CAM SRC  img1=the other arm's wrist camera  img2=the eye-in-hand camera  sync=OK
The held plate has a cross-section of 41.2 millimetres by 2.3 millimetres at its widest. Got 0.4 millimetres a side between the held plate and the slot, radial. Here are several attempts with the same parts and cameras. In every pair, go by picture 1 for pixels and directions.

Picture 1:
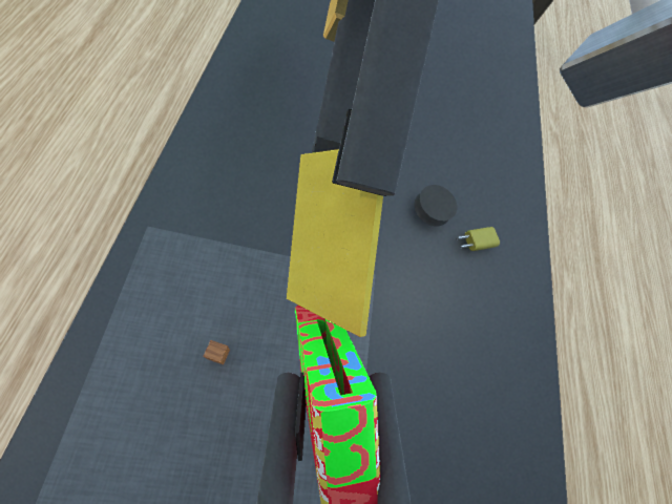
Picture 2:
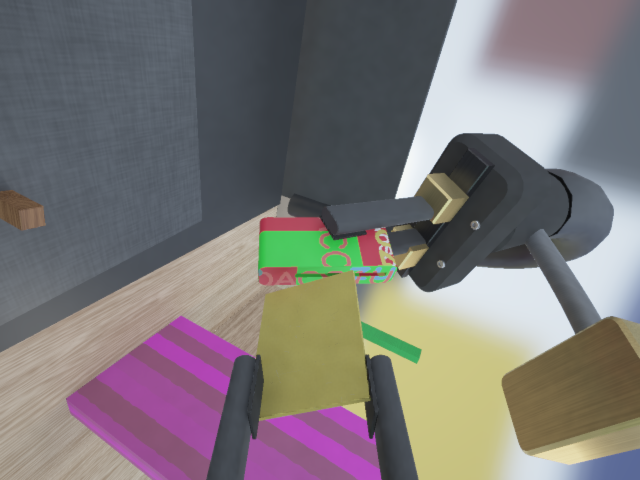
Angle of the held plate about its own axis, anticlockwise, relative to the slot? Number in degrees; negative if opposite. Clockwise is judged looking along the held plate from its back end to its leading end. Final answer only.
27
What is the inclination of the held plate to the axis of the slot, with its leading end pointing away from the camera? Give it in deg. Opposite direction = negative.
-7
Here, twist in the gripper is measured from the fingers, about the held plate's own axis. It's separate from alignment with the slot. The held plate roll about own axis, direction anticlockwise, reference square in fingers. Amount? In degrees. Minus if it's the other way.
22

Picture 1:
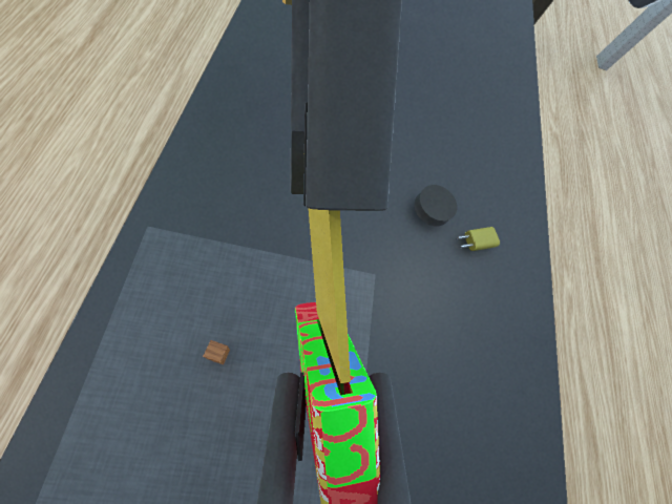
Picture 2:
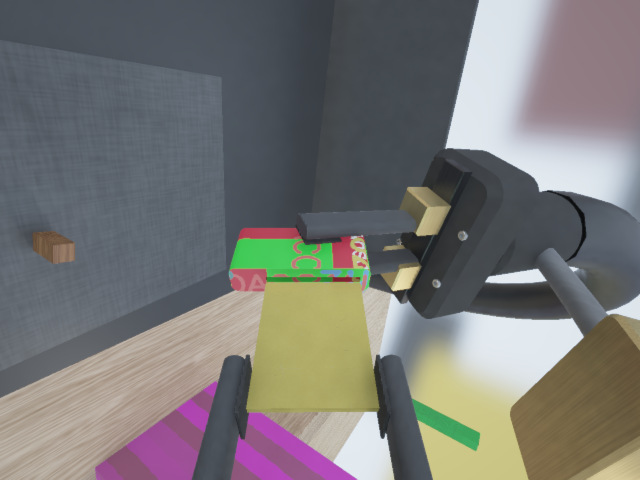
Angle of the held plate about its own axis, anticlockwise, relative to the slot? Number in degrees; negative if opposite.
0
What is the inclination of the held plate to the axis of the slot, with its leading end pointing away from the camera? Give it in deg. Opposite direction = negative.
0
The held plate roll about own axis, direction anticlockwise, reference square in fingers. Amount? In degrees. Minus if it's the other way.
0

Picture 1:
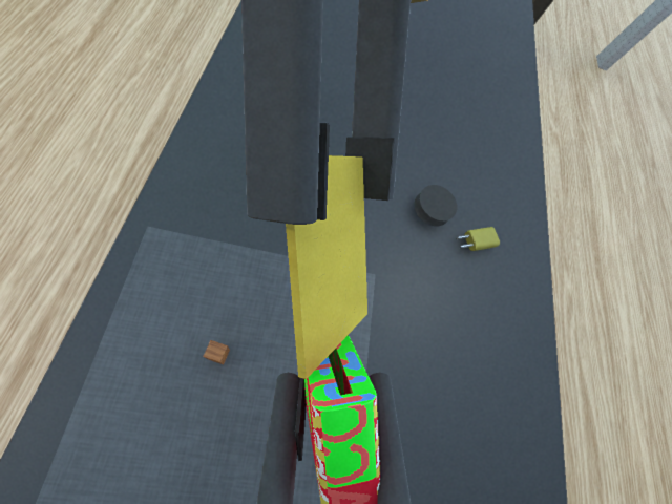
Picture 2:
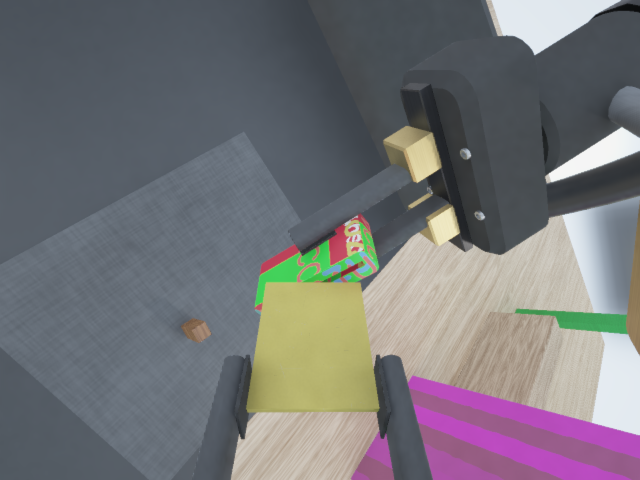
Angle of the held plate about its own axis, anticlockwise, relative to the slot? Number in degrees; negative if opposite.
-37
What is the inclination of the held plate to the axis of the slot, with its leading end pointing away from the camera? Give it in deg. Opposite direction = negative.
0
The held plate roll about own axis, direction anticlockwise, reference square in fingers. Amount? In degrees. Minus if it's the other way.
0

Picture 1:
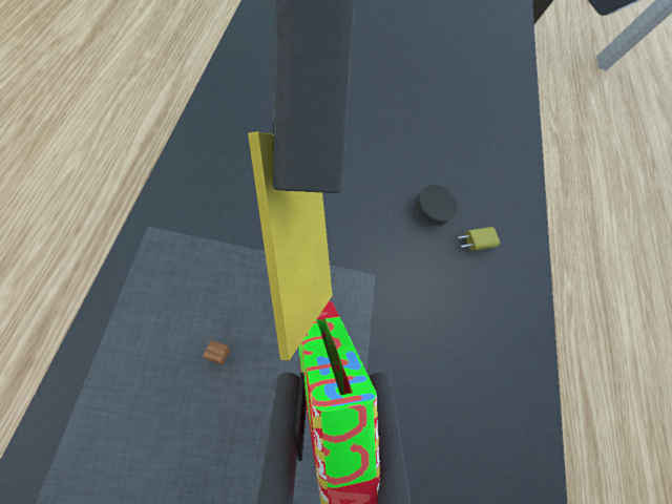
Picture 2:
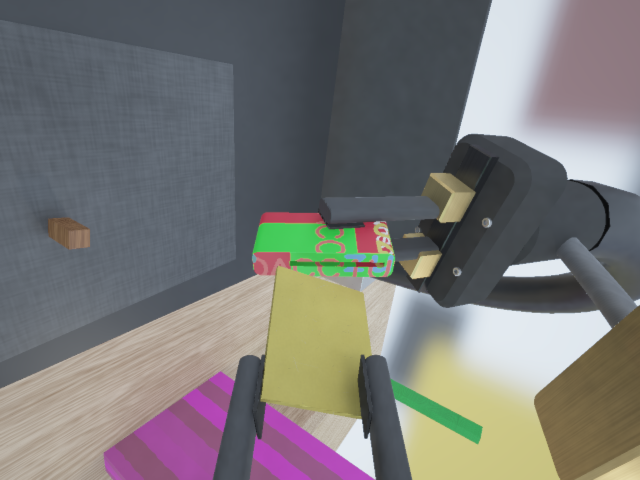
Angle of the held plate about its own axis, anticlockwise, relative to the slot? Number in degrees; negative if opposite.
-25
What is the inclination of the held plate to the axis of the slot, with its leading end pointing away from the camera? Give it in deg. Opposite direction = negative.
1
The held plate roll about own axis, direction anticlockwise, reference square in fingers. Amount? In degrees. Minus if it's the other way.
-25

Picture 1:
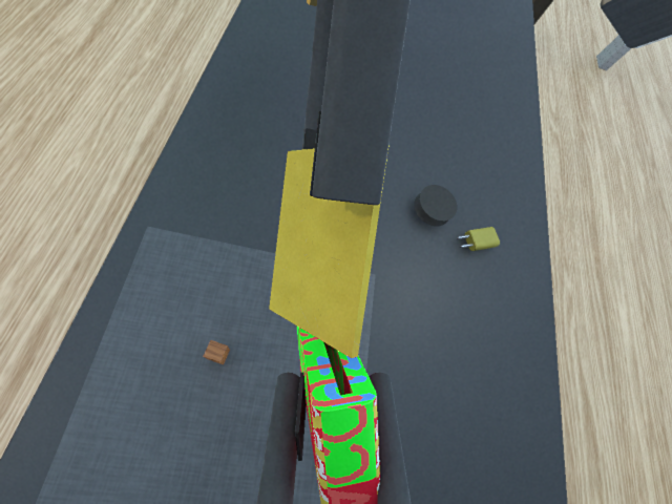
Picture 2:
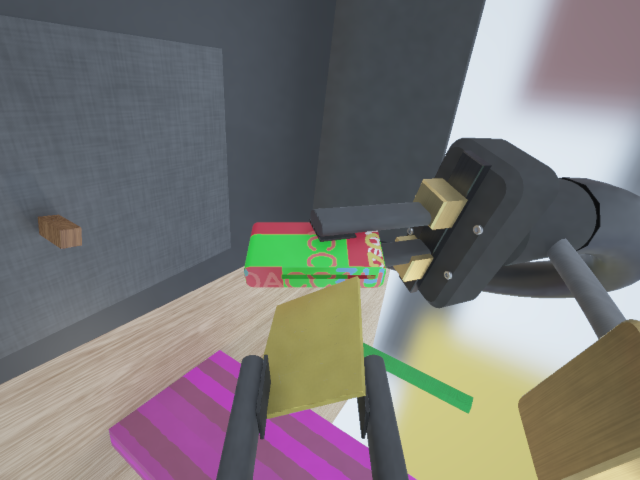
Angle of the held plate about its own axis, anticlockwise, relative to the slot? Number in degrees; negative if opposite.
30
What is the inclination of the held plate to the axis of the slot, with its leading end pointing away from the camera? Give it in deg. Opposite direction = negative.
-6
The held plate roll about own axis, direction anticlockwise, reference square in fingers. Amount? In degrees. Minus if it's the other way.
29

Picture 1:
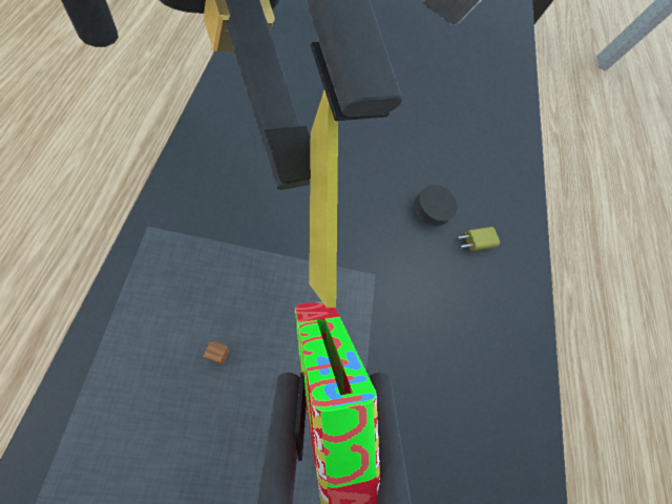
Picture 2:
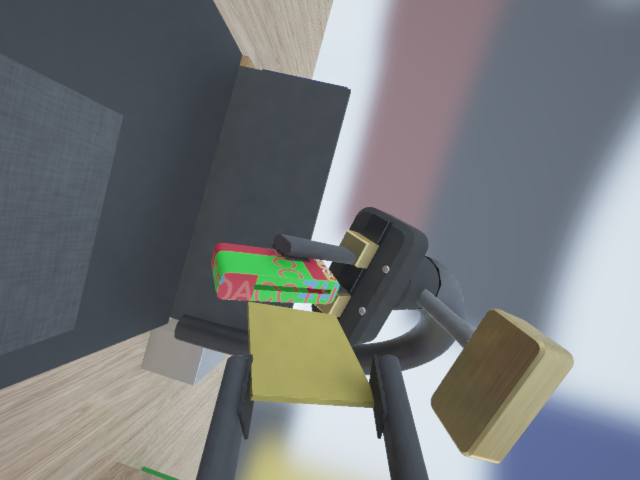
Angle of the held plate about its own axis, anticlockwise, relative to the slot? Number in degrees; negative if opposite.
0
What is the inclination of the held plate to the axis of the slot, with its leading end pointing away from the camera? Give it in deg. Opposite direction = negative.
-11
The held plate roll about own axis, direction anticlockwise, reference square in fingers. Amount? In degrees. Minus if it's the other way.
-17
